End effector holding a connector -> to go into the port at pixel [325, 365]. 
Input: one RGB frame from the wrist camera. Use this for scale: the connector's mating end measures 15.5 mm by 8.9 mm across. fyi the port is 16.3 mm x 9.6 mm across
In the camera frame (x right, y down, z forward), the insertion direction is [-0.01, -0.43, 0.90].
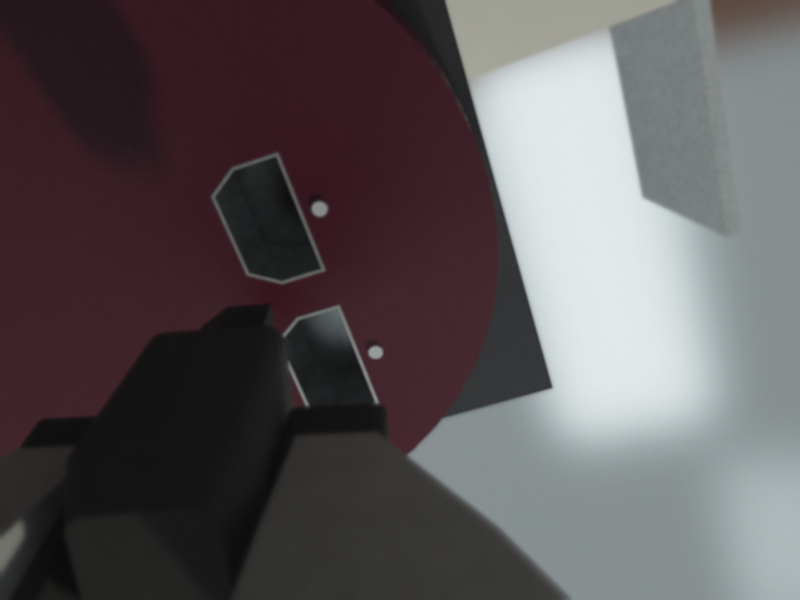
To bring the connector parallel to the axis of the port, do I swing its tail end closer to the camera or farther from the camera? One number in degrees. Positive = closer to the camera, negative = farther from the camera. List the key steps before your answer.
Tip at (244,362)
30 mm back along its center line: (190,506)
If it were straight, that would be at (182,531)
The difference has a component of 24.8 px closer to the camera
At about 8.55 px/mm, that's 24.8 / 8.55 = 2.9 mm
Its tail end leans asin(2.9 / 30) = 6° that way, so its tip points farther from the camera
Final answer: -6
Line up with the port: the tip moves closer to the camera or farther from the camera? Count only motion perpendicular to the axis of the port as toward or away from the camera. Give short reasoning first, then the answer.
Tip at (244,362), port at (325,365)
Gap along the axis ≈ 11.2 mm
Pushed straight in, it lands at (258,322)
Its miss has a component of 26.3 px closer to the camera
Scale that way ≈ 6.13 px/mm
Offset = 26.3 / 6.13 = 4.3 mm
Final answer: farther
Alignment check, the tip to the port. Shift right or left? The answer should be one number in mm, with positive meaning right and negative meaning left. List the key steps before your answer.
Tip at (244,362), port at (325,365)
Gap along the axis ≈ 11.2 mm
Pushed straight in, it lands at (258,322)
Its miss has a component of 75.9 px left
Scale that way ≈ 7.09 px/mm
Offset = 75.9 / 7.09 = 10.7 mm
Final answer: +10.7
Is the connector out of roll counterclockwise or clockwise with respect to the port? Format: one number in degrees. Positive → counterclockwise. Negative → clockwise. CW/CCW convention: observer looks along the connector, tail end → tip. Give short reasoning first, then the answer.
Across its tip, its midline runs from (208,365) to (279,360)
Matched to the port, that would run from (211,373) to (276,352)
So it's rolled about 15° clockwise
Final answer: -15
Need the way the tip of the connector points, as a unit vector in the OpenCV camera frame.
[-0.04, -0.35, 0.94]
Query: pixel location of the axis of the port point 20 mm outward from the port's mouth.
(311,450)
